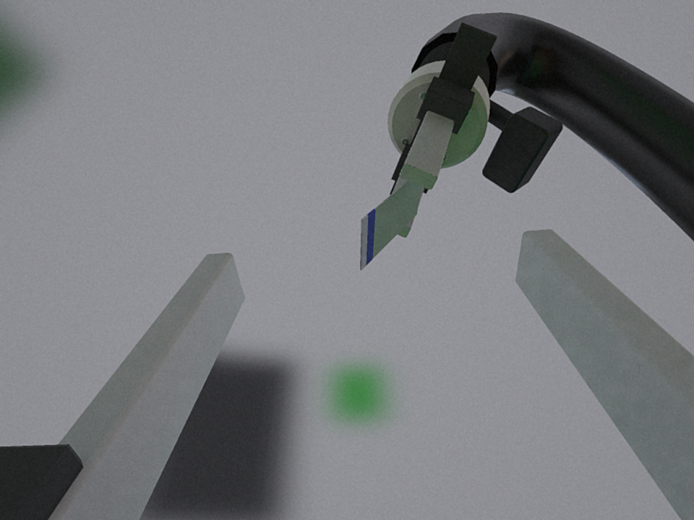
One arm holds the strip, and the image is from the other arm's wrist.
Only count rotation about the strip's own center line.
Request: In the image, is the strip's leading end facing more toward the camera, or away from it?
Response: Toward

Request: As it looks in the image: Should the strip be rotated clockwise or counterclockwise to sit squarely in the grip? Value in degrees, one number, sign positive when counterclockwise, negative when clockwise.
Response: -16.6

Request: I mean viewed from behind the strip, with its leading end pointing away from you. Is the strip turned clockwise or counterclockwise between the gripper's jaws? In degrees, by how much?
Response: 16.6° clockwise

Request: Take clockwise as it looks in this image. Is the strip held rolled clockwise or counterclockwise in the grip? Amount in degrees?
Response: 16.6° counterclockwise

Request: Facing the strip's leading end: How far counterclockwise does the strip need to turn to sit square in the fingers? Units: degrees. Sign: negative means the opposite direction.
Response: -16.6
